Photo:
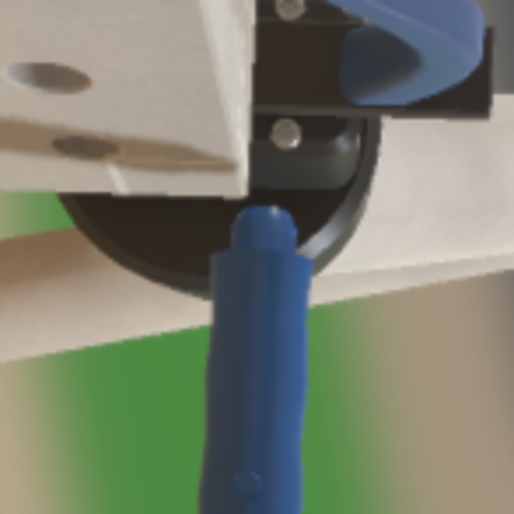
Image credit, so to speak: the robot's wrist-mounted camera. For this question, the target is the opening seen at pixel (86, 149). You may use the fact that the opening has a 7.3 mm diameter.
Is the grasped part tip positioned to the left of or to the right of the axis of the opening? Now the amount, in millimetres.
Right, 19 mm

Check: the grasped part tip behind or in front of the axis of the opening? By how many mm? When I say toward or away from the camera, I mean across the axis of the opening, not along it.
Behind, 4 mm

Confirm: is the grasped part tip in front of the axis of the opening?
No
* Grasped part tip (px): (264, 213)
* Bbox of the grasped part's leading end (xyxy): [241, 206, 288, 219]
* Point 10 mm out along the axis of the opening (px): (79, 241)
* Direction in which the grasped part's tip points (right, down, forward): [0.04, -0.98, 0.19]
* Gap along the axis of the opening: 5 mm
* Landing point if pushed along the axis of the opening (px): (266, 173)
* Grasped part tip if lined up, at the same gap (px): (83, 191)
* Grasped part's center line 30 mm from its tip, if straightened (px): (253, 489)
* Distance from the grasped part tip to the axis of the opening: 20 mm
